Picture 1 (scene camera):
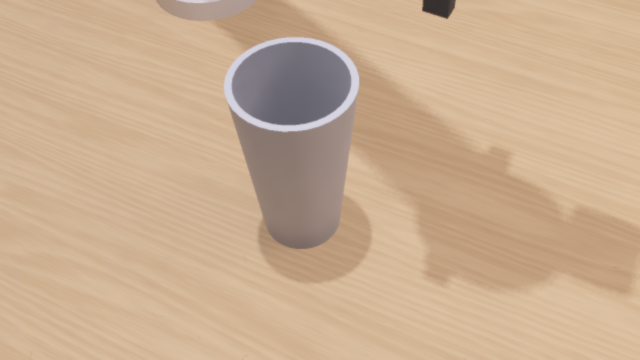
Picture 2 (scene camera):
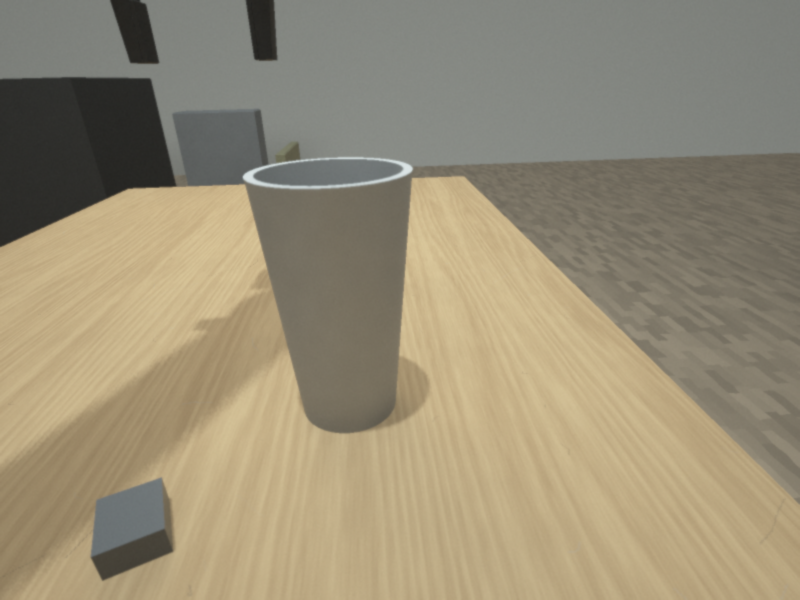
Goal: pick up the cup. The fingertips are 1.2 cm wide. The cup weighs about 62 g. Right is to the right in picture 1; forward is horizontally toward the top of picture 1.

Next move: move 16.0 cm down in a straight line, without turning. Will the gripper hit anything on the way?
Yes.
